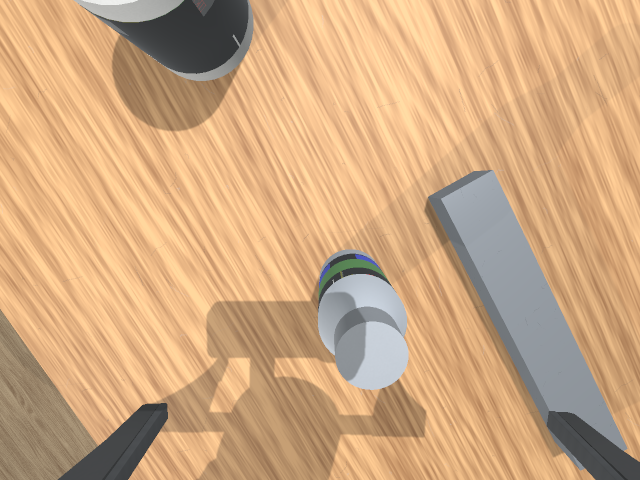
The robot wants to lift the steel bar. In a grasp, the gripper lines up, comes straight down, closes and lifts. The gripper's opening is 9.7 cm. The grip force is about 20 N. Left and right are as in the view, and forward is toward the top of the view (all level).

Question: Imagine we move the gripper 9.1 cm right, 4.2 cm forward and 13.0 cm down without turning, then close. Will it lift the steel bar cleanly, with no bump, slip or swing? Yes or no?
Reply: No
